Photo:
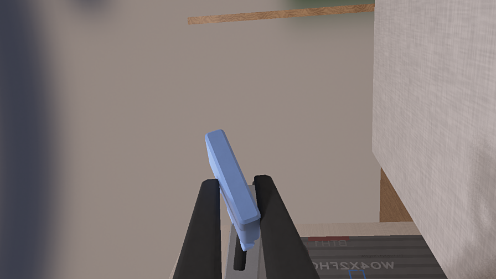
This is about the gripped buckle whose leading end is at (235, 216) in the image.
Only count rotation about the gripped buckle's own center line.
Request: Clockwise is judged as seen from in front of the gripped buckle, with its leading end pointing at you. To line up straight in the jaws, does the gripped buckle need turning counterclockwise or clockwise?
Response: Counterclockwise
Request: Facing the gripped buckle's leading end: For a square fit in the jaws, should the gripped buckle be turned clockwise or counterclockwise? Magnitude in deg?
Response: 17° counterclockwise
